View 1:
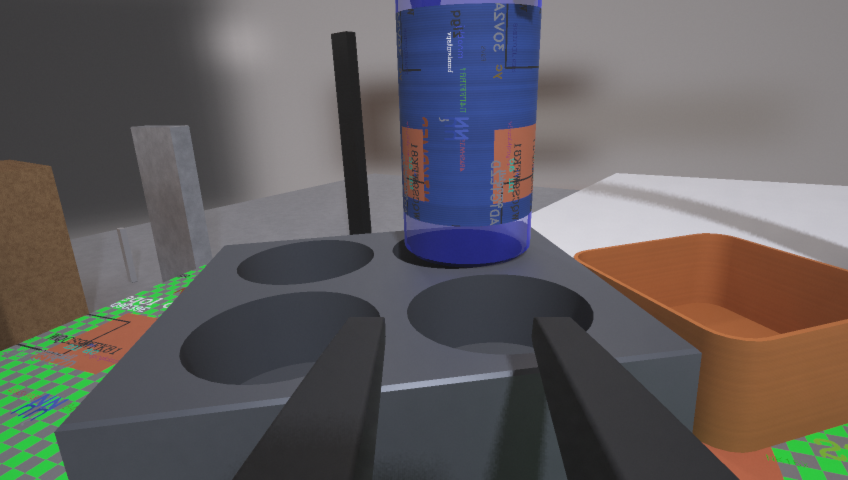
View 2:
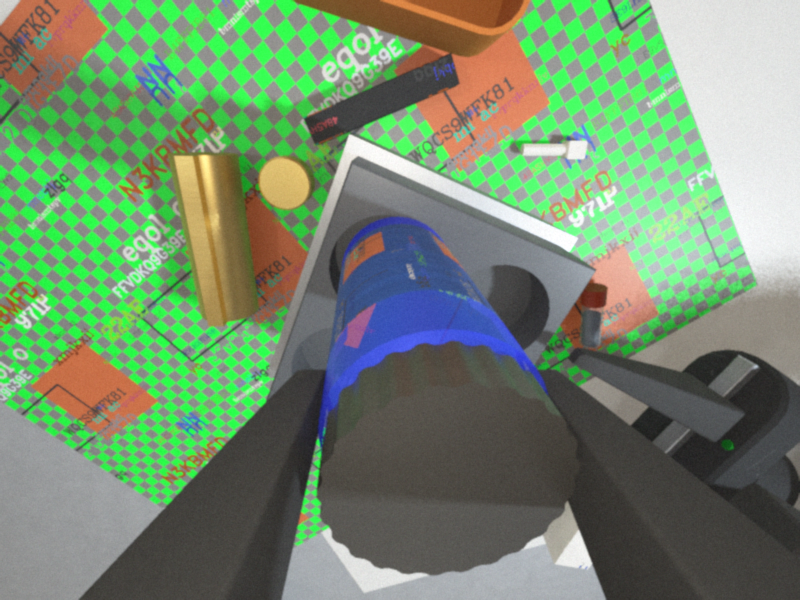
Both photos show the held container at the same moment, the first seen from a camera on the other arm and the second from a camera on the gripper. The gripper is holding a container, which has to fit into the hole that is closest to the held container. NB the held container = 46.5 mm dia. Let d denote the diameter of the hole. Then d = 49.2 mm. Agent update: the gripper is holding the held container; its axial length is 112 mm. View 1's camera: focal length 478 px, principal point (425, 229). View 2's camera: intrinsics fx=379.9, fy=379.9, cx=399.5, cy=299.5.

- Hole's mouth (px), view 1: (456, 246)
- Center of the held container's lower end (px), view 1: (466, 245)
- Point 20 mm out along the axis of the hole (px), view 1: (455, 195)
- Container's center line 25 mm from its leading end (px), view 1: (466, 179)
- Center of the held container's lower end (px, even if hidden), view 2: (396, 269)
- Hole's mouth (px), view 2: (385, 271)
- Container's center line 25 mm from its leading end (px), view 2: (401, 291)
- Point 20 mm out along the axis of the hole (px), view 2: (385, 288)
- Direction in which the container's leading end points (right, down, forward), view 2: [-0.09, -0.40, 0.91]
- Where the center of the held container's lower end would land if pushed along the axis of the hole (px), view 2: (396, 268)
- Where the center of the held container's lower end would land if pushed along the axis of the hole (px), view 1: (466, 248)
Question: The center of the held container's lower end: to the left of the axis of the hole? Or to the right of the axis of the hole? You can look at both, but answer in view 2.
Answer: Right
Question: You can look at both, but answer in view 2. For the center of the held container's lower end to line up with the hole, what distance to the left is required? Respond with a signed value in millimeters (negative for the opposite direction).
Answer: +4.7
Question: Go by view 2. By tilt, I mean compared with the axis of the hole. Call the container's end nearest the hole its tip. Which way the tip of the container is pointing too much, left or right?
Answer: It points too much to the left.
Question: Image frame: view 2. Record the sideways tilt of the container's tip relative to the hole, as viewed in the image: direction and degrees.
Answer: Left, 3°
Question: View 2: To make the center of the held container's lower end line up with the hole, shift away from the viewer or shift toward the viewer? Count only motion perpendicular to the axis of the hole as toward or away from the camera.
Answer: Away
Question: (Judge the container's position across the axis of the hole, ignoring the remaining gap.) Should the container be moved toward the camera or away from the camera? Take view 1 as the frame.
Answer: away from the camera
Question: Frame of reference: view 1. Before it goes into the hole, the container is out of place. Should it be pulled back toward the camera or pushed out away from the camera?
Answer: Pushed out
